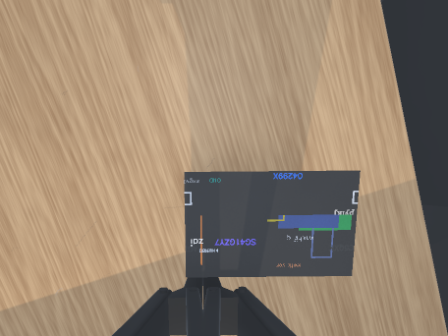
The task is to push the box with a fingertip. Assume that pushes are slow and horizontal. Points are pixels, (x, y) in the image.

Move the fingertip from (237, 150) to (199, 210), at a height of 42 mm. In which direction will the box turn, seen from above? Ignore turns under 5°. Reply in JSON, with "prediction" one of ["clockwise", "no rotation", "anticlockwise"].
{"prediction": "anticlockwise"}
